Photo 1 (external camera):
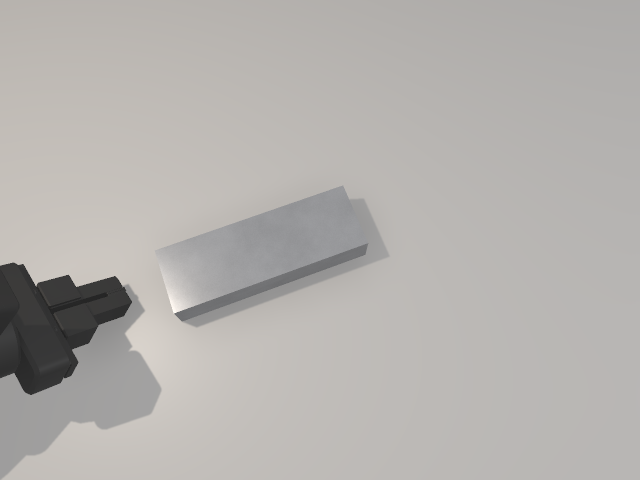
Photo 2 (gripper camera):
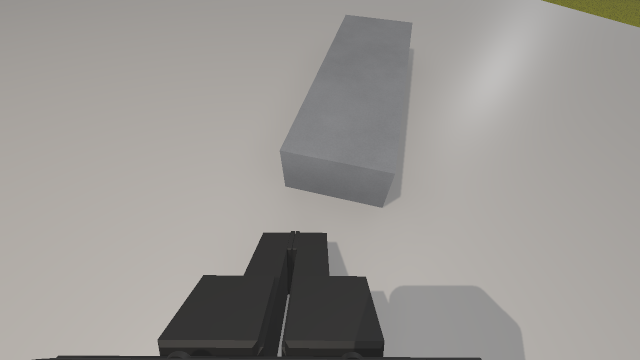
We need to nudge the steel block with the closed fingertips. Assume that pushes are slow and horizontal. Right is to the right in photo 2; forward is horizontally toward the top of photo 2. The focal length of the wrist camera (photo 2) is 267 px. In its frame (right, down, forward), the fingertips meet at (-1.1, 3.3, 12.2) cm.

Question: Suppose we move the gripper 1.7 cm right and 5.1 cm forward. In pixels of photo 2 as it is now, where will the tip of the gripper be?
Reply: (330, 167)

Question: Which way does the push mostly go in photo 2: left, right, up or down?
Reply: up

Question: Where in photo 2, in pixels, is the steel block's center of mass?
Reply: (360, 90)

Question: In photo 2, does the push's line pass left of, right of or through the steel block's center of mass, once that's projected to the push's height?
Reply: Through it

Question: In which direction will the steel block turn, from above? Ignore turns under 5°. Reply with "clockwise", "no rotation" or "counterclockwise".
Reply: no rotation

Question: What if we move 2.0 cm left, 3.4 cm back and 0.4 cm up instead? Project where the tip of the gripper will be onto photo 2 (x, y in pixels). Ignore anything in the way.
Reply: (235, 334)

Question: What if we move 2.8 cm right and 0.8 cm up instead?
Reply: (358, 244)

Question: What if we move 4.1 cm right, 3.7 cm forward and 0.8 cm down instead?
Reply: (372, 195)
